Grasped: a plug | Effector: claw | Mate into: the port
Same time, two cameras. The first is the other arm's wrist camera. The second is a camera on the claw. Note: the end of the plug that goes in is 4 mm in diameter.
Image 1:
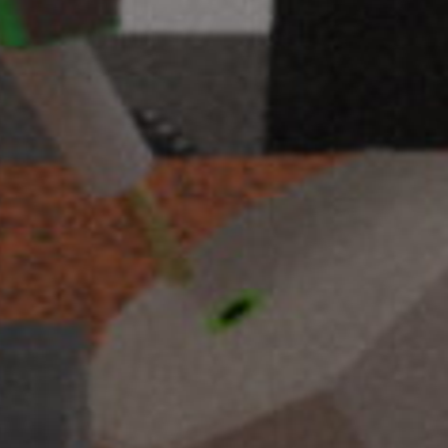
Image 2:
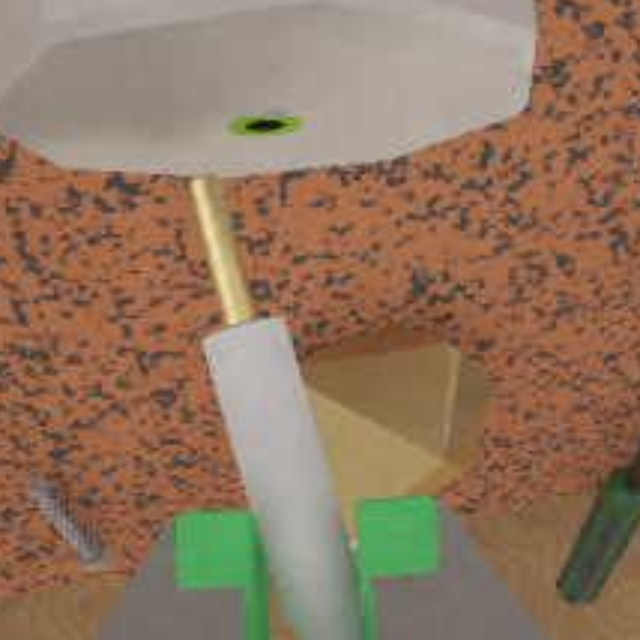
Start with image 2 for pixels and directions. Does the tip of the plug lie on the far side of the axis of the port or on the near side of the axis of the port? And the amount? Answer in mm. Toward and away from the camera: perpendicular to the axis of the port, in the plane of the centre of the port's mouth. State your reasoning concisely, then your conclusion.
Image 2: leading end at (202, 177), port at (265, 125)
Image 1: leading end at (182, 279), port at (235, 311)
Let g be the gap along the axis, d the offset away from image 2's camera, and s the offset to the right in image 2
s ≈ -7.4 mm
In image 2 it looks 5.4 mm out along the axis: 0.96 g + 0.28 d + 0.01 s = 5.4
In image 1 it looks -3.2 mm across the axis (right is positive): -0.99 d + 0.1 s = -3.2
Solving: g = 5.0 mm, d = 2.5 mm
Answer: far side, 2.5 mm
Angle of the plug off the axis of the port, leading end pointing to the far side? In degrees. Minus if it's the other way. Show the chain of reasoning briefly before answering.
If it were straight, the plug would be seen about 76° from end-on
It's seen about 74° from end-on
Its tail end leans 76 - 74 = 2° to the near side, so its leading end points to the far side
Answer: 2
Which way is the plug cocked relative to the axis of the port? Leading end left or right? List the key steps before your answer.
Leading end at (202, 177)
50 mm back along its center line: (324, 606)
If it were straight, that would be at (235, 620)
The difference has a component of 90.1 px right
At about 8.89 px/mm, that's 90.1 / 8.89 = 10.1 mm
Its tail end leans asin(10.1 / 50) = 12° that way, so its leading end points left
Answer: left
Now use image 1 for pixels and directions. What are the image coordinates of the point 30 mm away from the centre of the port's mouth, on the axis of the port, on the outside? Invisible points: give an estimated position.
(106, 122)
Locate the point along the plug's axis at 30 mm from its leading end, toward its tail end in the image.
(74, 99)
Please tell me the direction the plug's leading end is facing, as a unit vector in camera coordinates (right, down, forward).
[0.40, 0.79, 0.47]
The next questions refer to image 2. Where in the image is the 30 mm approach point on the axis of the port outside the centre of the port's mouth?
(282, 393)
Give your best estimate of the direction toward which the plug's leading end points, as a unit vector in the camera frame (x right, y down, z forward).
[-0.28, -0.96, 0.01]
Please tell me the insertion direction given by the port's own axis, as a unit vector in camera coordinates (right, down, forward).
[-0.08, -1.00, 0.01]
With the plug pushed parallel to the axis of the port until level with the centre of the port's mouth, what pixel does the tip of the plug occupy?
(200, 135)
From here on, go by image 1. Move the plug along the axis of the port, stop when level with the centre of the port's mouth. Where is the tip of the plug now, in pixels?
(203, 309)
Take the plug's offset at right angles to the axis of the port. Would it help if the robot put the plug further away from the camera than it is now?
No
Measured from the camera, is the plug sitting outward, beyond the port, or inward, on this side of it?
Outward
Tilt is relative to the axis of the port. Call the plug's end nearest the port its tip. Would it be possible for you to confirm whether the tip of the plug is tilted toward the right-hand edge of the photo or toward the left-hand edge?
It is tilted toward the left-hand edge.
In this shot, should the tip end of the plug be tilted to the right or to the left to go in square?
It should be tilted to the right.
